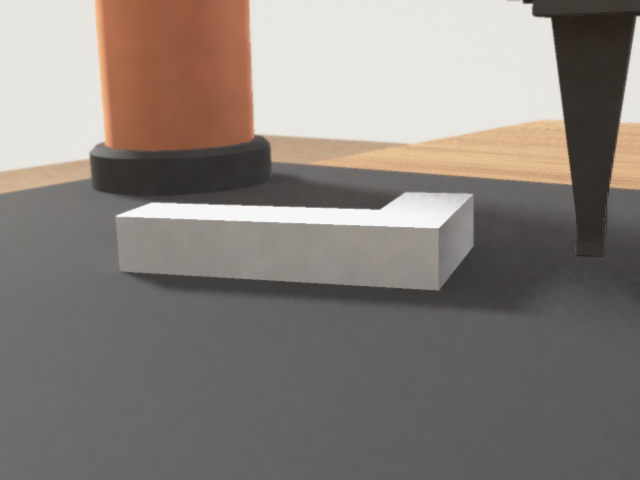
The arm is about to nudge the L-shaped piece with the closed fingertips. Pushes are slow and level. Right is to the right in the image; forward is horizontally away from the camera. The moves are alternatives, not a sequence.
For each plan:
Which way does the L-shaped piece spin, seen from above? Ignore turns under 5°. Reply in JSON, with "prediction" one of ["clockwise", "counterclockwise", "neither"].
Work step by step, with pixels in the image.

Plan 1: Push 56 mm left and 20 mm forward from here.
Center of mass: (318, 239)
Path: (591, 249) to (383, 240)
Looking along the push, its line passes 1 mm right of the center of mass.
That leaves almost no lever to turn it.
Answer: {"prediction": "neither"}

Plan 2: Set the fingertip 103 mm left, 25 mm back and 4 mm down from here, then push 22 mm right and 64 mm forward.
Center of mass: (318, 239)
Path: (210, 300) to (302, 242)
Looking along the push, its line passes 9 mm left of the center of mass.
Pushing on the left turns it clockwise.
Answer: {"prediction": "clockwise"}
